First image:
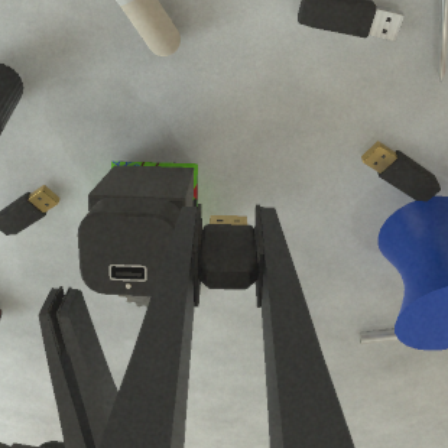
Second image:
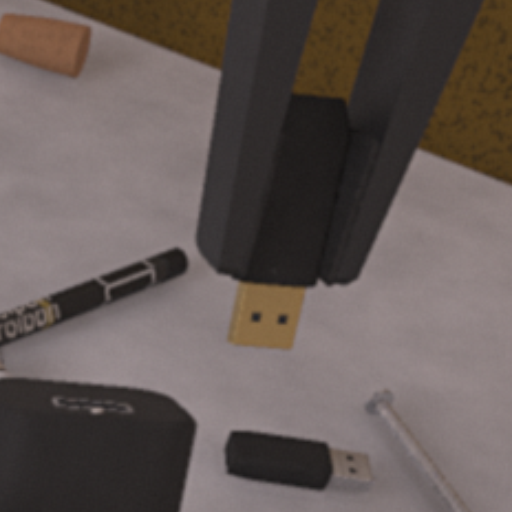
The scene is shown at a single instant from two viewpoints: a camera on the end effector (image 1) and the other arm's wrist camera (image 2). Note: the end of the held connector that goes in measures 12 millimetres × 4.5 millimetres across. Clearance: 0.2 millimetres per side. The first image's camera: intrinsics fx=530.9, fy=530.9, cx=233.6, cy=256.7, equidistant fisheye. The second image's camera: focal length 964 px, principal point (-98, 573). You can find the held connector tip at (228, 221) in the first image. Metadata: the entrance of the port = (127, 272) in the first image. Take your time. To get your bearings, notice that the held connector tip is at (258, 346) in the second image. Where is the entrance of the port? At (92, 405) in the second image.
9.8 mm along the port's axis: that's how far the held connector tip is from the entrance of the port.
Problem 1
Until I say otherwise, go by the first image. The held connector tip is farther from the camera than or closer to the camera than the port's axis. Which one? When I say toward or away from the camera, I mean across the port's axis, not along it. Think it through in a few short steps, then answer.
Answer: The first image: tip at (228, 221), port at (127, 272)
The second image: tip at (258, 346), port at (92, 405)
Let g be the gap along the axis, d the offset away from the first image's camera, and s the offset to the right in the first image
s ≈ 29.3 mm
In the first image it looks -28.0 mm out along the axis: 0.45 g + 0.88 d - 0.15 s = -28.0
In the second image it looks 15.5 mm out along the axis: 0.98 g - 0.19 d - 0.01 s = 15.5
Solving: g = 9.9 mm, d = -31.9 mm
Answer: closer
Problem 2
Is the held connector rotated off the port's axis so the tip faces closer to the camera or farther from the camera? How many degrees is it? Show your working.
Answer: Tip at (228, 221)
30 mm back along its center line: (228, 257)
If it were straight, that would be at (228, 257)
The difference has a component of 0.0 px farther from the camera
At about 3.38 px/mm, that's 0.0 / 3.38 = 0.0 mm
Its tail end leans asin(0.0 / 30) = 0° that way
Answer: 0°
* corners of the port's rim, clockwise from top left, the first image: (110, 265), (144, 267), (144, 279), (111, 278)
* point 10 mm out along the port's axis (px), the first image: (122, 284)
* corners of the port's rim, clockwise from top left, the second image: (55, 399), (124, 405), (129, 411), (59, 405)
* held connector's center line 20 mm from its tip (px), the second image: (281, 240)
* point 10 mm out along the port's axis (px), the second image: (101, 348)
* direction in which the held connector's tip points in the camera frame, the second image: [-0.08, 0.92, 0.38]
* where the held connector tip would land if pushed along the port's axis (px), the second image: (248, 394)
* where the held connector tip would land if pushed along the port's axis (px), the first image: (228, 212)
